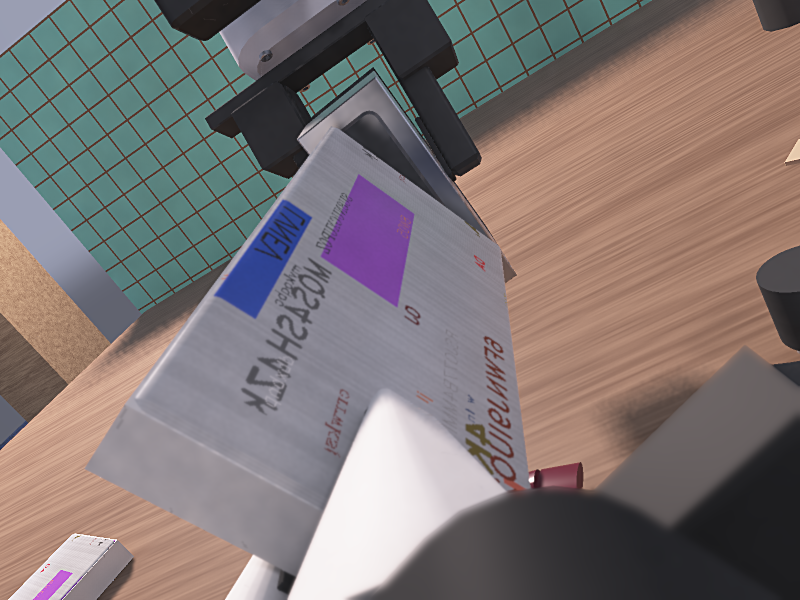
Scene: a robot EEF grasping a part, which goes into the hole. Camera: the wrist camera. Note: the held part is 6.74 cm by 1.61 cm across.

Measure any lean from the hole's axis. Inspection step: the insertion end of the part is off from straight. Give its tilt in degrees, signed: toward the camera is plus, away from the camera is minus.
4°
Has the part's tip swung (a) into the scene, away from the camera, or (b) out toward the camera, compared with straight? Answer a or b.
b
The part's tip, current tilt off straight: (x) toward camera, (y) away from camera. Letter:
x
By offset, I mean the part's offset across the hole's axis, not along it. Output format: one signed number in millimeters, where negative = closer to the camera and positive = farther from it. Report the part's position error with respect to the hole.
-4.0
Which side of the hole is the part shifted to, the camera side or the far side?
The camera side, 4.0 mm.
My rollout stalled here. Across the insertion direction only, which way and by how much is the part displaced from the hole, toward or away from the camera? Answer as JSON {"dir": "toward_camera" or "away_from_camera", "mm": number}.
{"dir": "toward_camera", "mm": 4.0}
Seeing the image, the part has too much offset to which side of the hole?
The left
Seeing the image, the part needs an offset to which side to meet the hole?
The right
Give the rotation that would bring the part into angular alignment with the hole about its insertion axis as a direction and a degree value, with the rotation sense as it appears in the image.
clockwise 18 deg
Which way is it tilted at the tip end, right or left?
right
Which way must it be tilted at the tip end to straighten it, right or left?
left
